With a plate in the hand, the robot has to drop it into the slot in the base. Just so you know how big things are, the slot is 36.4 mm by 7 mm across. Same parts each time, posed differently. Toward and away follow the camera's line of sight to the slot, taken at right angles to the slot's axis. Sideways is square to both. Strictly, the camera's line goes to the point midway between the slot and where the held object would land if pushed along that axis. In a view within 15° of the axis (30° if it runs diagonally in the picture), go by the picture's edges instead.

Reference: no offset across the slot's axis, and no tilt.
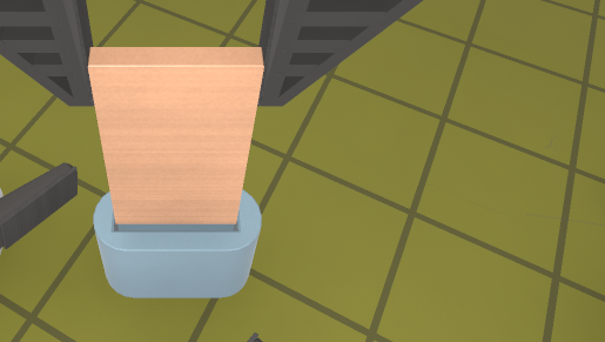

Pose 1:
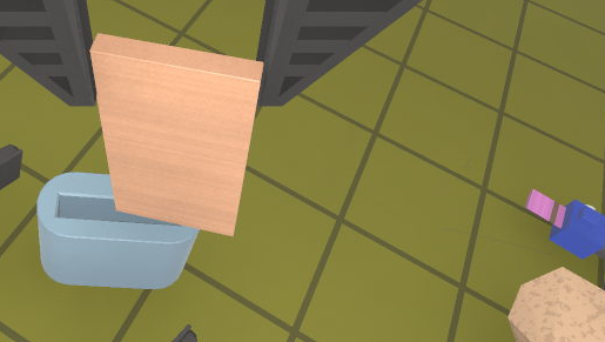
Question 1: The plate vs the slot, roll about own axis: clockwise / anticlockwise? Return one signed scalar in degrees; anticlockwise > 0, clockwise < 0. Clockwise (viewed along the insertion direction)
-14
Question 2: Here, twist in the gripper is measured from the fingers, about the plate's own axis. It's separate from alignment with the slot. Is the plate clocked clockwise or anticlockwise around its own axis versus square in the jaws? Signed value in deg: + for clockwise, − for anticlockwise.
14
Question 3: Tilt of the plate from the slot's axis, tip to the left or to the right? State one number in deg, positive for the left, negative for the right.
-9
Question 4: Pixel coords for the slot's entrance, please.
[120, 209]
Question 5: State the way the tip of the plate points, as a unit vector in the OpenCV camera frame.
[0.00, 0.63, 0.78]
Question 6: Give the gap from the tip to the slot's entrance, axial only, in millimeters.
4.5 mm

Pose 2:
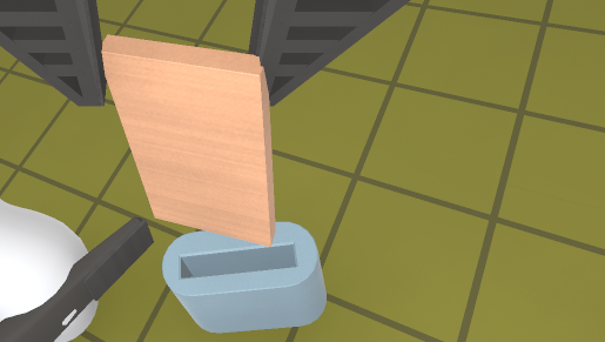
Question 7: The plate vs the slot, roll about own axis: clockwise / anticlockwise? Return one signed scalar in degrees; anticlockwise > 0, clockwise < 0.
-19
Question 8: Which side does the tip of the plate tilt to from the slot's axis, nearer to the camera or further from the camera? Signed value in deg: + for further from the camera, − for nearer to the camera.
0
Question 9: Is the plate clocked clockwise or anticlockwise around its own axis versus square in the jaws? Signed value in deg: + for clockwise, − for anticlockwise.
20
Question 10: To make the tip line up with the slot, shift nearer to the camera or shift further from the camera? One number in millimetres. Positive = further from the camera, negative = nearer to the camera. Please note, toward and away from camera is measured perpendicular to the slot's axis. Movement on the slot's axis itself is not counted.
-2.0
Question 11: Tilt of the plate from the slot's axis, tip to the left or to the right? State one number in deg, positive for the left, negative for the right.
7
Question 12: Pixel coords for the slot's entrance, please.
[236, 260]
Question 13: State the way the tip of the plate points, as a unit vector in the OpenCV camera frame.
[0.15, 0.67, 0.73]
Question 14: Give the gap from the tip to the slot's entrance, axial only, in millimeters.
23.5 mm

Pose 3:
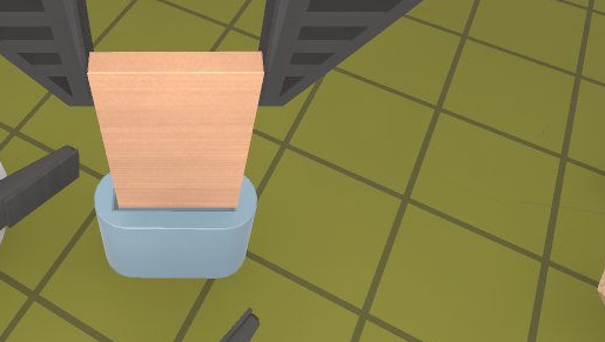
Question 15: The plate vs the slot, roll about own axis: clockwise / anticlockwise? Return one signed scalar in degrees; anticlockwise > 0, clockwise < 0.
0
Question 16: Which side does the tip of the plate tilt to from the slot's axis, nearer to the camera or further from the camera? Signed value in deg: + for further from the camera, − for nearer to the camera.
6
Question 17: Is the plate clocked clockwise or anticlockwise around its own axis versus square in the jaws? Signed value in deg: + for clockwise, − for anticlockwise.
0
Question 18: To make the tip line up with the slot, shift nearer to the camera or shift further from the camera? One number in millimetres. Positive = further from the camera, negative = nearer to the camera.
2.0
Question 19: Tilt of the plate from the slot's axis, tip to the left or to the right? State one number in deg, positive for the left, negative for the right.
-1
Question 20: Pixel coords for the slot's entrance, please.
[174, 198]
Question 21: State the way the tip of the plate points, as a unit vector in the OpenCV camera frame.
[0.01, 0.55, 0.83]
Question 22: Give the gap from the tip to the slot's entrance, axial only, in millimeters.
3.6 mm

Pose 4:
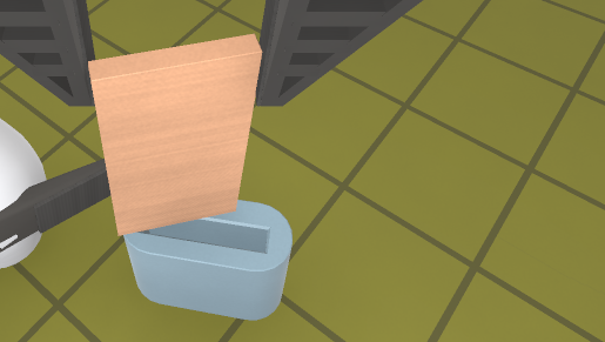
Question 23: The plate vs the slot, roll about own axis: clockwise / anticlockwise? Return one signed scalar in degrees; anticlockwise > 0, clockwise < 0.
25
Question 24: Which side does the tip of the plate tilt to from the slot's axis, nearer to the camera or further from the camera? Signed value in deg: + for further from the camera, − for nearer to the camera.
2
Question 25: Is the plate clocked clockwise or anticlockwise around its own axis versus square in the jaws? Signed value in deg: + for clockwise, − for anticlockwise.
-13
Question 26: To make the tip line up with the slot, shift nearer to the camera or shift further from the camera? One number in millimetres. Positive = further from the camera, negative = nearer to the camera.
-4.7
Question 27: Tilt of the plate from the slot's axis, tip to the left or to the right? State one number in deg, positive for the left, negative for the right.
3
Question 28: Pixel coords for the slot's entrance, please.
[203, 229]
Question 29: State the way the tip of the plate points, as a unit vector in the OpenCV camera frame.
[0.00, 0.63, 0.78]
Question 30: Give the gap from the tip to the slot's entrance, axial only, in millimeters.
1.2 mm

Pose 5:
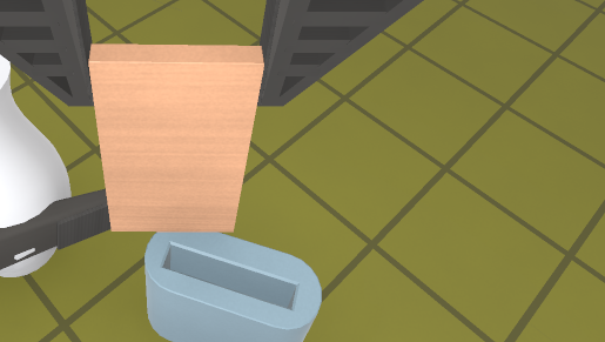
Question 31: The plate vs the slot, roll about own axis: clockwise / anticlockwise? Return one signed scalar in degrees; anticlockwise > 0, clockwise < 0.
19
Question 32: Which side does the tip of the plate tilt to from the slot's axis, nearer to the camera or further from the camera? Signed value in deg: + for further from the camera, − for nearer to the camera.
0
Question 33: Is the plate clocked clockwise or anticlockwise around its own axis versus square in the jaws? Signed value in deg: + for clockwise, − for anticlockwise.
0
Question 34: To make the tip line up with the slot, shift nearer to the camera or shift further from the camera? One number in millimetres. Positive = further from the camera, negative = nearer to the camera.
-12.2
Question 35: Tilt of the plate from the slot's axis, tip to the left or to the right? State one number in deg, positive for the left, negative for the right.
0
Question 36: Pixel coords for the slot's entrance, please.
[229, 274]
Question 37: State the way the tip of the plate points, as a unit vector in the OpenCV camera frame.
[-0.02, 0.67, 0.74]
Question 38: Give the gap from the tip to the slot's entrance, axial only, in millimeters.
2.2 mm

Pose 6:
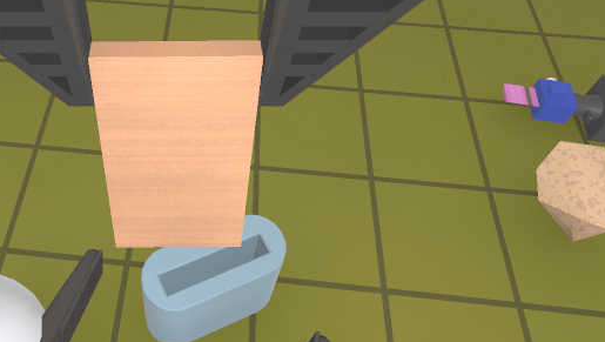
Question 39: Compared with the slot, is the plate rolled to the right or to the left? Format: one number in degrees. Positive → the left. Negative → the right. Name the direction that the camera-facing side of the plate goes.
23
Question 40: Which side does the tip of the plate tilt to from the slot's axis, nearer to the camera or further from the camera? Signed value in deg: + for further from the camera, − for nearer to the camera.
-8
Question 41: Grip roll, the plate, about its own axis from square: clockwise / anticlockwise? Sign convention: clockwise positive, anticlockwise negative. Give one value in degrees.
0
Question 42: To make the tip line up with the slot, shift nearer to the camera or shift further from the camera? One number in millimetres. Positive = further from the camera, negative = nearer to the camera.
5.4
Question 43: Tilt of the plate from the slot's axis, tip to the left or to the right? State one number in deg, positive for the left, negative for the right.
-1
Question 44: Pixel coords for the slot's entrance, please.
[214, 262]
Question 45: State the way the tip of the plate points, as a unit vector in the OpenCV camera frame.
[0.01, 0.73, 0.68]
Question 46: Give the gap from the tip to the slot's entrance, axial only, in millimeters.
27.2 mm

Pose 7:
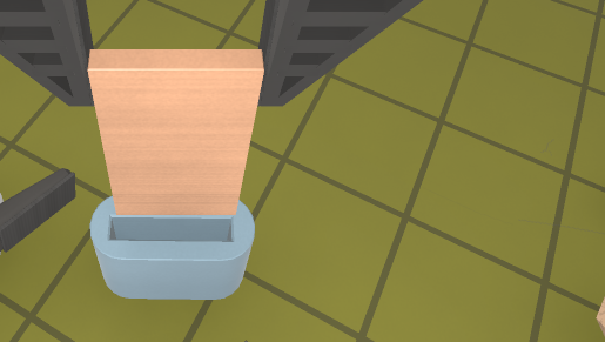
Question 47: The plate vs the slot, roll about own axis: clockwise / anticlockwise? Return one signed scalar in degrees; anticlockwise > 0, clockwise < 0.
1
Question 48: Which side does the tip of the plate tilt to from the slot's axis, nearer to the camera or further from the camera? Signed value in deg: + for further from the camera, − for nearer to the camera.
0
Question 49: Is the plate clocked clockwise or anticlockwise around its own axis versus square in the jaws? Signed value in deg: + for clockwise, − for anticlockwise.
0
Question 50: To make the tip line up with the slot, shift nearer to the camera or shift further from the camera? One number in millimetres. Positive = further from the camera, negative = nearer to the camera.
-3.7
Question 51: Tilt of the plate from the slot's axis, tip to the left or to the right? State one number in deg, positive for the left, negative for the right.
0
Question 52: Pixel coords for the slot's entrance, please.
[170, 227]
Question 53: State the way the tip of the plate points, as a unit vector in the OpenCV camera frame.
[0.00, 0.59, 0.81]
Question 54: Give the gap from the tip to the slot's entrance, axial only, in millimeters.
6.9 mm
